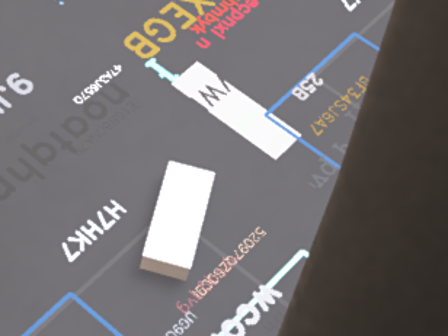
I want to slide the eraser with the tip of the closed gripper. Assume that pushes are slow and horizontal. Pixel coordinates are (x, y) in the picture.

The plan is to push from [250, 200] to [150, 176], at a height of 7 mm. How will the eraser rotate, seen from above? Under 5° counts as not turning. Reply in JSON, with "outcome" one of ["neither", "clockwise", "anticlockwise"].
{"outcome": "anticlockwise"}
